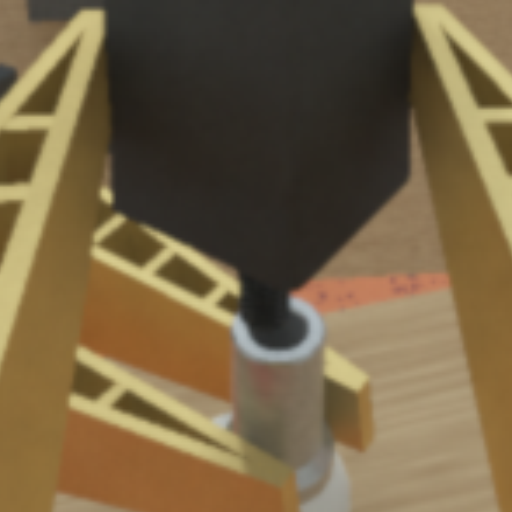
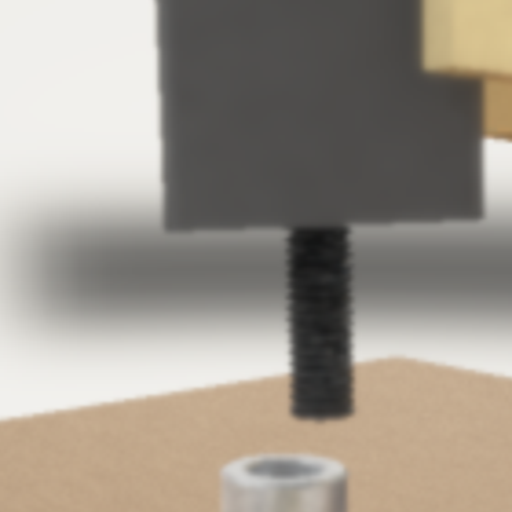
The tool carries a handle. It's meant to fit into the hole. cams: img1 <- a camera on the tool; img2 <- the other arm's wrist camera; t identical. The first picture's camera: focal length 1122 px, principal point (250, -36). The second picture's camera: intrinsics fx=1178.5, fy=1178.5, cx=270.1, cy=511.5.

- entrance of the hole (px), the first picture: (278, 327)
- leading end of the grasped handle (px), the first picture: (264, 314)
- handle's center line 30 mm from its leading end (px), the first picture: (262, 84)
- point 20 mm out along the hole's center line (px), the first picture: (279, 190)
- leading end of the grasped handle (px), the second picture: (322, 414)
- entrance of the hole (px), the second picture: (284, 468)
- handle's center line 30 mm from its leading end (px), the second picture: (314, 47)
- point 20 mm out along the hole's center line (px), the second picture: (284, 236)
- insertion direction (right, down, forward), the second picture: [0.00, 0.96, 0.28]
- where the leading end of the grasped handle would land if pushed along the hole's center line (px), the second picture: (322, 466)
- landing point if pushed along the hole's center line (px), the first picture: (264, 345)
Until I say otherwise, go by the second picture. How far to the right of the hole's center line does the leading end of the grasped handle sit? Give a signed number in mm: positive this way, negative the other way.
3.3
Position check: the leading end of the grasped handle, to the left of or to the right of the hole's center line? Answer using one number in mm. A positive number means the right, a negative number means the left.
3.3
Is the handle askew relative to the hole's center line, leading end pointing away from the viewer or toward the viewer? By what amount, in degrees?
away, 2°
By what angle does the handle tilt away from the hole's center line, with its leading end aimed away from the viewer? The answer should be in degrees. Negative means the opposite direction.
2
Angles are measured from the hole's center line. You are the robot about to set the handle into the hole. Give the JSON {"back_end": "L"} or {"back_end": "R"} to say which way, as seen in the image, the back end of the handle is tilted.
{"back_end": "L"}
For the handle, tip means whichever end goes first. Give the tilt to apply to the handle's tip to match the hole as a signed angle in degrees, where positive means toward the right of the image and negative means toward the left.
-2°
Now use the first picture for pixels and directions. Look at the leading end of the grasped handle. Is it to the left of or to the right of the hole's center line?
left
